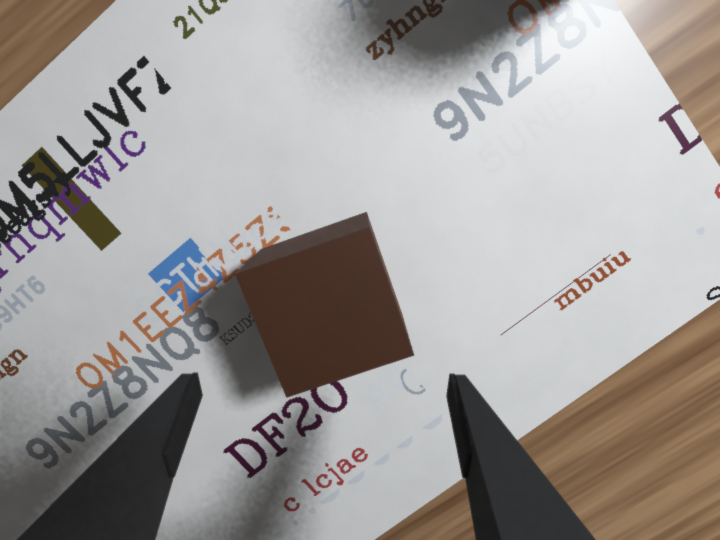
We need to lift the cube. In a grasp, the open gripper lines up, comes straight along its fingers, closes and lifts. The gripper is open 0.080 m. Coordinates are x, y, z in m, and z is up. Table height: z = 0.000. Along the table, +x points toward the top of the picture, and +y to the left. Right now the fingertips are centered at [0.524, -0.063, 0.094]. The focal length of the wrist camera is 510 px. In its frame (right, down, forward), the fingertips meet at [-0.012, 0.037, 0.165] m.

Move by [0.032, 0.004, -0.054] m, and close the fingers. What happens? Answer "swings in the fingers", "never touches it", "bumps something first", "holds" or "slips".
holds

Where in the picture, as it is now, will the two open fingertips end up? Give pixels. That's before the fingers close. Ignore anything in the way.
[226, 255] and [418, 256]

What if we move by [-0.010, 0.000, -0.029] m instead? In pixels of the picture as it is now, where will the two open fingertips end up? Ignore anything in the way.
[225, 376] and [434, 376]

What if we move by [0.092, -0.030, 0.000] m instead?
[285, 83] and [565, 85]

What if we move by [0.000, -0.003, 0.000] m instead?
[210, 383] and [457, 384]

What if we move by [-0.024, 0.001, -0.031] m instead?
[225, 406] and [429, 407]

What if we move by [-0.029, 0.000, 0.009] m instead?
[198, 480] and [449, 481]

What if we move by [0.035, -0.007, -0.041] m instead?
[244, 253] and [450, 255]

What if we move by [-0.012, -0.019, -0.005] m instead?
[264, 409] and [499, 410]

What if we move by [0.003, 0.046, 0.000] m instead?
[56, 374] and [305, 374]
